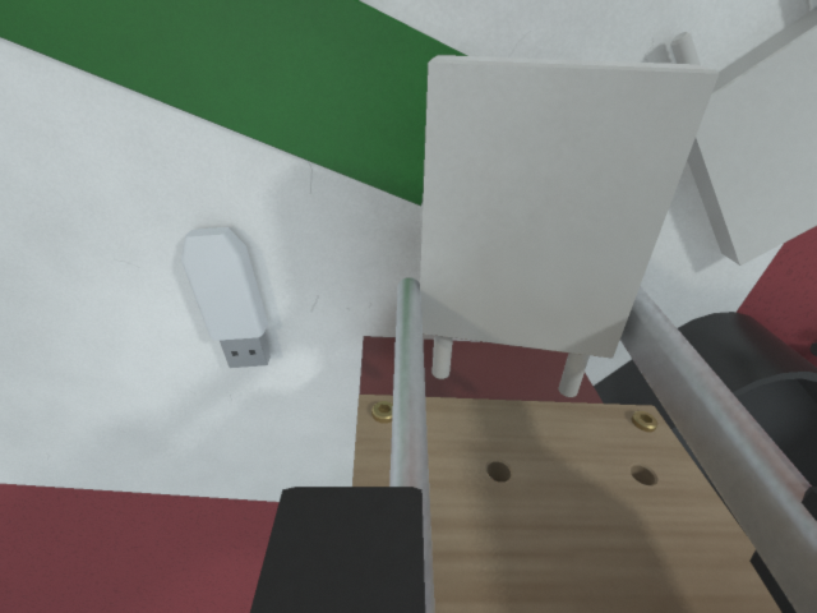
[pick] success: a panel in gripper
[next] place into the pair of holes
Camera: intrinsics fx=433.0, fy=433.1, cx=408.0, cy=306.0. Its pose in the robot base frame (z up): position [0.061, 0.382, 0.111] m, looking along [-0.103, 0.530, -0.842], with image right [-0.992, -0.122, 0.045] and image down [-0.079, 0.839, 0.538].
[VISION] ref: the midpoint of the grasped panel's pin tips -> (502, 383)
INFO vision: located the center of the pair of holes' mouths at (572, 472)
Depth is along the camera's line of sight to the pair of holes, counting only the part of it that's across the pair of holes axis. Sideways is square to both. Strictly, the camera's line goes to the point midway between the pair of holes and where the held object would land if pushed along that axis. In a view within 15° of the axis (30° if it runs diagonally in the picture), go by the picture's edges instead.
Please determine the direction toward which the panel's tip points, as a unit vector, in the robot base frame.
[-0.11, 0.99, -0.03]
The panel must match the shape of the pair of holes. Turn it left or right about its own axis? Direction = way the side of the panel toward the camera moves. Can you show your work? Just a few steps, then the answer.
Across its tip, its midline runs from (432, 373) to (576, 393)
Matched to the pair of holes, that would run from (431, 384) to (572, 382)
So it's rolled about 13° left
So: Right
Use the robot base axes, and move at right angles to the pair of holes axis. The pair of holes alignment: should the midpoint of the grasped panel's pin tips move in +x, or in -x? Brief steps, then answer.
Move right ≈ 18.6 mm, along [-0.87, -0.02, 0.50]
Move away from the camera ≈ -14.4 mm, along [-0.50, -0.01, -0.87]
x: 18.6 × -0.87 + -14.4 × -0.5 = -9.0 mm
So: -x
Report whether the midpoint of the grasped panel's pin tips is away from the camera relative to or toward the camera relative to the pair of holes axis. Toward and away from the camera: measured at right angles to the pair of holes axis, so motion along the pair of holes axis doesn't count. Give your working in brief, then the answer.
Tip at (502, 383), pair of holes at (572, 472)
Gap along the axis ≈ 2.0 mm
Pushed straight in, it lands at (500, 389)
Its miss has a component of 47.6 px away from the camera
Scale that way ≈ 3.31 px/mm
Offset = 47.6 / 3.31 = 14.4 mm
So: Away
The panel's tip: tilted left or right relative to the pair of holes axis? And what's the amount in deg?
Right, 3 deg
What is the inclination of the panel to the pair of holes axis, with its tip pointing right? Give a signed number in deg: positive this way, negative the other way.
+3
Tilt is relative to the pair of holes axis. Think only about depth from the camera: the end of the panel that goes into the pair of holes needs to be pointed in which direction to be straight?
Toward the camera
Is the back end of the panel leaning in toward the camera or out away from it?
toward
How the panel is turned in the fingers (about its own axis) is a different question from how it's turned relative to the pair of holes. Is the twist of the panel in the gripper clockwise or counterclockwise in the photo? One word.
clockwise
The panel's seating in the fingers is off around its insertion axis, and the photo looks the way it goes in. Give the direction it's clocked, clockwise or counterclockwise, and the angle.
clockwise, 11°
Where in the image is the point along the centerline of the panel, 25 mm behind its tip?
(520, 290)
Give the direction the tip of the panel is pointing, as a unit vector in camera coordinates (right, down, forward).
[-0.02, 0.83, 0.56]
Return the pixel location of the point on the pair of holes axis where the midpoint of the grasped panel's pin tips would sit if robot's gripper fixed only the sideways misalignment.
(575, 465)
